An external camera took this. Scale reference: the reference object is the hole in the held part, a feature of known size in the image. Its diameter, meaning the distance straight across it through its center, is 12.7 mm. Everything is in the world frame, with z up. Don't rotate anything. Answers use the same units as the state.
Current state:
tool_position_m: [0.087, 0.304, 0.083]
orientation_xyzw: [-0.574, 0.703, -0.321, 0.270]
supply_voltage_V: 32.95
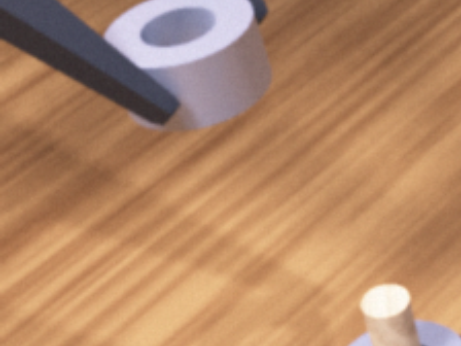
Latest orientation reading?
[-0.574, 0.703, -0.321, 0.270]
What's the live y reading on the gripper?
0.304 m
